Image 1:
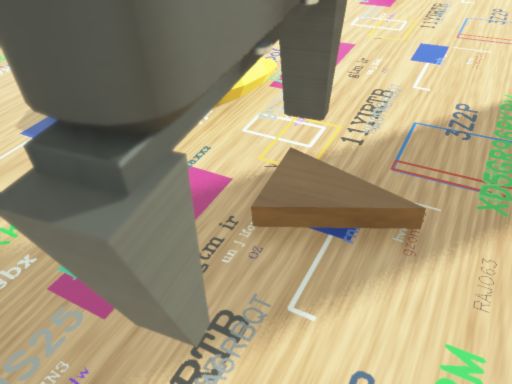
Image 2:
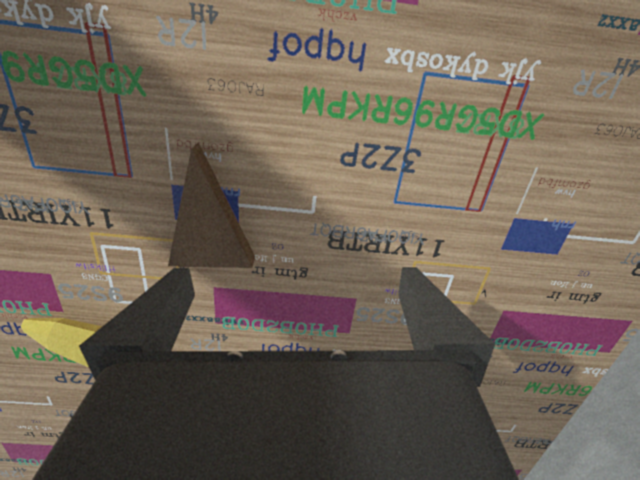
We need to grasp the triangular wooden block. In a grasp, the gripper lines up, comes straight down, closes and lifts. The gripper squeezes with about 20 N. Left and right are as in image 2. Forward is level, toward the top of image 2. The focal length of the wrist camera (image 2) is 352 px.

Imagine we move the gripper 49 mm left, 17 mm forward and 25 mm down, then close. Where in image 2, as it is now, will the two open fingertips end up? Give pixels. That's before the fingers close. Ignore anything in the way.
(107, 225) and (300, 224)

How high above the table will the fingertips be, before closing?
22 mm

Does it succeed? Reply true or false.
false

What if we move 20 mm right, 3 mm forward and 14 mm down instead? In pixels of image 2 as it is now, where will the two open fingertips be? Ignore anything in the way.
(238, 258) and (433, 258)

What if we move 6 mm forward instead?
(190, 270) and (401, 270)

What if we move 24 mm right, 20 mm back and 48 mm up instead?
(224, 395) and (478, 393)

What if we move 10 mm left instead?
(172, 281) and (379, 280)
